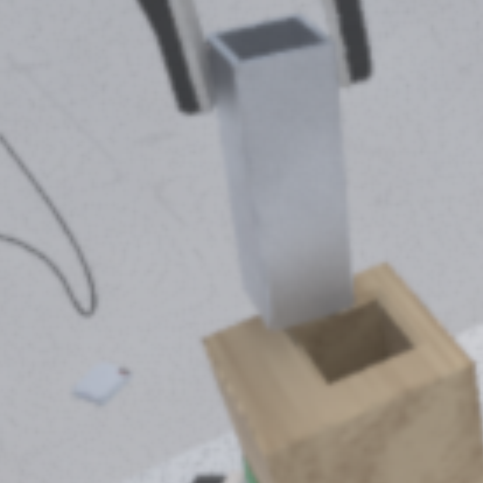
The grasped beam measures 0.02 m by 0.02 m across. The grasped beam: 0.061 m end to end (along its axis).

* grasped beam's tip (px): (298, 295)
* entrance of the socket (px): (352, 334)
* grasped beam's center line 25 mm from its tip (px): (286, 198)
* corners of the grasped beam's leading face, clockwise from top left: (241, 285), (323, 260), (357, 305), (270, 332)
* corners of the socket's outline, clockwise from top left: (292, 327), (375, 293), (415, 341), (327, 379)
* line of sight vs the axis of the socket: 50.9°
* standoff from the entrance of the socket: 5.7 mm
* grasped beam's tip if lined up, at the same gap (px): (347, 314)
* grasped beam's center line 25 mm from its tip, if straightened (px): (272, 202)
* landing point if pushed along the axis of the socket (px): (303, 314)
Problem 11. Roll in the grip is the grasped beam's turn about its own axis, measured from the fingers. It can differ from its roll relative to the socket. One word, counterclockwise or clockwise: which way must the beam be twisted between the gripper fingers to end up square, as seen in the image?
clockwise
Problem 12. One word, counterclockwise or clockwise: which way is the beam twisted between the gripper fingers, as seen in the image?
counterclockwise
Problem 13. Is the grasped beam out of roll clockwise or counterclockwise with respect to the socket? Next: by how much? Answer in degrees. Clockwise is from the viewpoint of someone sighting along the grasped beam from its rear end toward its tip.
0.4° clockwise
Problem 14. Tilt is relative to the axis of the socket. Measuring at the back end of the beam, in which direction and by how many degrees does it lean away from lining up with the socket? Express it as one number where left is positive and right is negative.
-6.8°
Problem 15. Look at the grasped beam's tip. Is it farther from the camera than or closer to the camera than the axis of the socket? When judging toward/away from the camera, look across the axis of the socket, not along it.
farther
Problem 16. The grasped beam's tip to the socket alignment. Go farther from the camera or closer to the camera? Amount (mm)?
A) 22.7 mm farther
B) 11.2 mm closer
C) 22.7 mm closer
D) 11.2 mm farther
B
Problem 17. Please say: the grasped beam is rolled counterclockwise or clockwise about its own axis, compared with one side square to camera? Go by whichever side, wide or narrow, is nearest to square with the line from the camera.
counterclockwise
